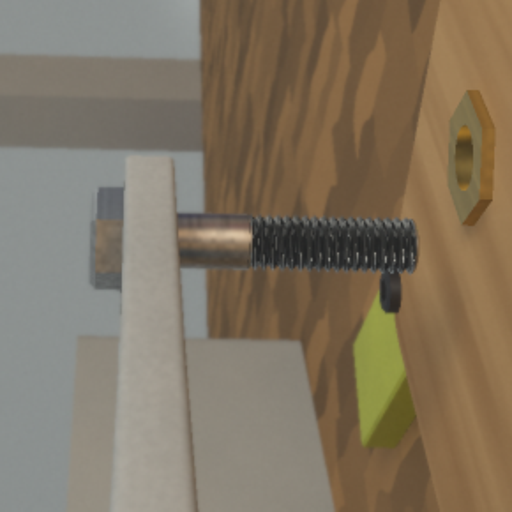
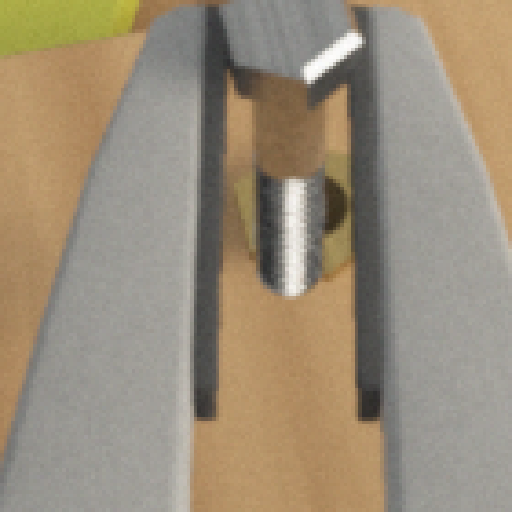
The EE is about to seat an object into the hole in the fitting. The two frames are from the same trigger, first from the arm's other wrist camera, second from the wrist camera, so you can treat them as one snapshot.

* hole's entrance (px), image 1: (463, 157)
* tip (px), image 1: (413, 246)
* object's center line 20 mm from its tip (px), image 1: (223, 241)
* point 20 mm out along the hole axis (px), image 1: (282, 153)
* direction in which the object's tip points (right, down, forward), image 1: [1.00, 0.03, 0.02]
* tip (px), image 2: (289, 267)
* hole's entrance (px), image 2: (310, 204)
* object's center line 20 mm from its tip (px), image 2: (289, 130)
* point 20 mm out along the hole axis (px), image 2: (312, 73)
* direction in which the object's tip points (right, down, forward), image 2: [0.00, 0.70, 0.72]
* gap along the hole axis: 0.68 cm
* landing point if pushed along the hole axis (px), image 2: (289, 308)
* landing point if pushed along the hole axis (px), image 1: (477, 247)

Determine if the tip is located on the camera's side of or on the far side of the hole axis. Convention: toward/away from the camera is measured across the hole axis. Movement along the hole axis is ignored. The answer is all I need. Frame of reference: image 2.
camera's side

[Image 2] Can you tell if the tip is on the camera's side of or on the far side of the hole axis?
camera's side

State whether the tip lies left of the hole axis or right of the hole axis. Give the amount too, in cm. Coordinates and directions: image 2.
0.18 cm left

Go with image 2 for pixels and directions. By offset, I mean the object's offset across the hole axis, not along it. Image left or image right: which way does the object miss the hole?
Image left
